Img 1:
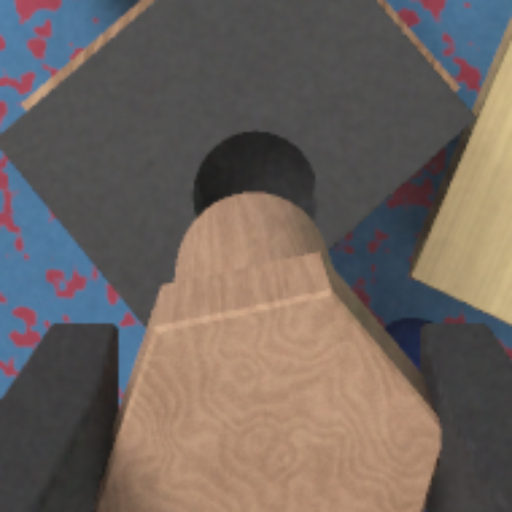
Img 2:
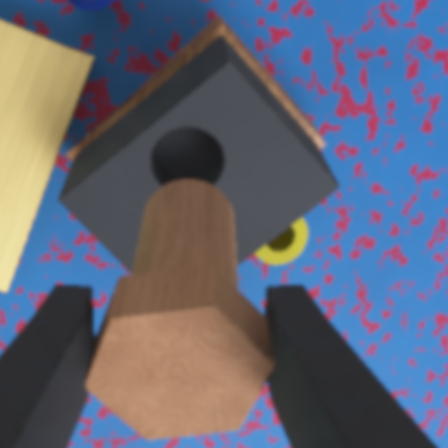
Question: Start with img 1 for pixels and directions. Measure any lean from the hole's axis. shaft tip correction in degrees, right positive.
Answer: 2

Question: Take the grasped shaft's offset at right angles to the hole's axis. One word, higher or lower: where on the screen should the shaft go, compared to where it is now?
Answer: higher
